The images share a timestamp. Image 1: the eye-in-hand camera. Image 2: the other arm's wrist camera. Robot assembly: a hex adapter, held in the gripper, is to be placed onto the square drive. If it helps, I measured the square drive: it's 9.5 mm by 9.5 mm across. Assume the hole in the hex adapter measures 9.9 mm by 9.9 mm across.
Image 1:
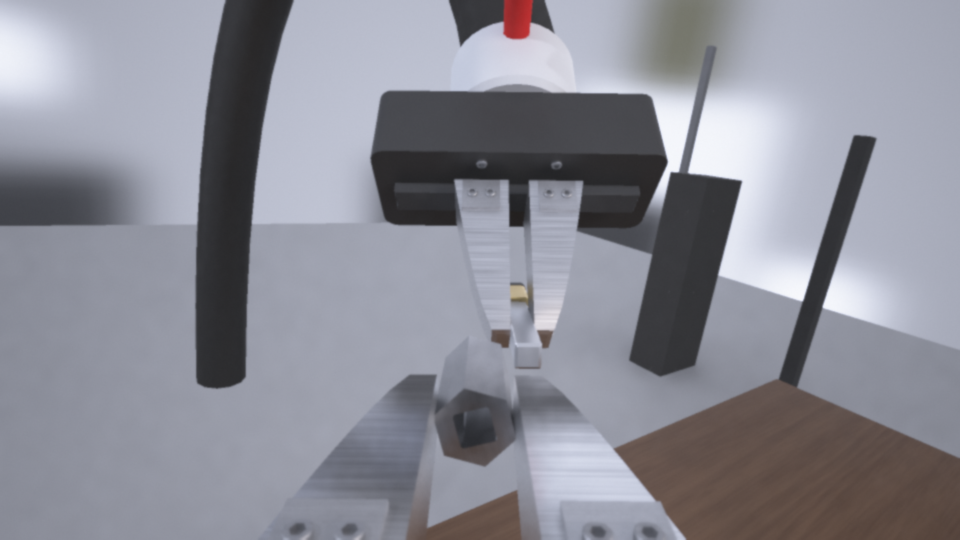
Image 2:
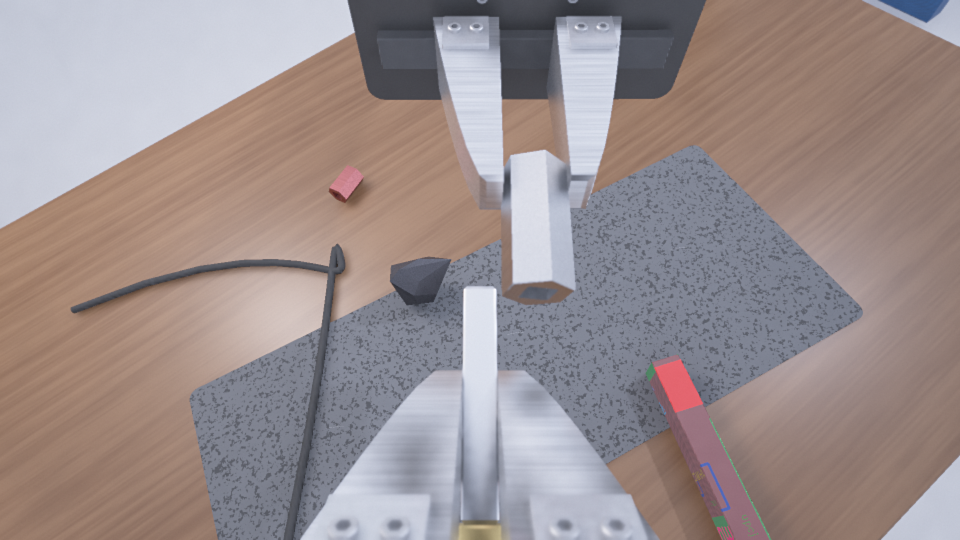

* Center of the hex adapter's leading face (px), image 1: (477, 365)
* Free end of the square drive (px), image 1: (528, 357)
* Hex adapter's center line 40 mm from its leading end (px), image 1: (475, 418)
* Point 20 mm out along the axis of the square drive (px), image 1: (534, 379)
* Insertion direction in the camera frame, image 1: [0.00, -0.18, 0.98]
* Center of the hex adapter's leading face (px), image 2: (538, 293)
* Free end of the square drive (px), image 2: (480, 291)
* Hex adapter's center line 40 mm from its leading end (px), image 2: (533, 182)
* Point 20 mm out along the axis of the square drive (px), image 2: (480, 232)
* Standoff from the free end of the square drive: 0 mm
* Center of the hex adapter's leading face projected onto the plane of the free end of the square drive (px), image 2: (538, 294)
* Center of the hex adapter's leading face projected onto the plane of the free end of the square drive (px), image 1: (477, 365)
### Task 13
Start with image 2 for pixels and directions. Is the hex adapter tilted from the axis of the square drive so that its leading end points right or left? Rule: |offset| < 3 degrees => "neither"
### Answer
neither
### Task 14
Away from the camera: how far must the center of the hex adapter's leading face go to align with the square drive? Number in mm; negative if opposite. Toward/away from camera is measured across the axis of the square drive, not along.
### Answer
-4
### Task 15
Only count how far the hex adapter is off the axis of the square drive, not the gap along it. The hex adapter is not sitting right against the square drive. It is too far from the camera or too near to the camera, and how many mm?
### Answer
Too far from the camera, by 4 mm.
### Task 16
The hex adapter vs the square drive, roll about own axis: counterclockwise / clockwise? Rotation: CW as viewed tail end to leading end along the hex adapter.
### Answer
Counterclockwise
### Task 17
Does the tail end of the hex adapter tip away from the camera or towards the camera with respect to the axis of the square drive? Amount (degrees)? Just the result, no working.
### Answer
0 degrees
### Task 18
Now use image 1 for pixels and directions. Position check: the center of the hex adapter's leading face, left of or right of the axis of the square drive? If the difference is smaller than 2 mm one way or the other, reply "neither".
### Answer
Left
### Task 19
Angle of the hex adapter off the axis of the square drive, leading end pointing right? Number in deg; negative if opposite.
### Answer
0
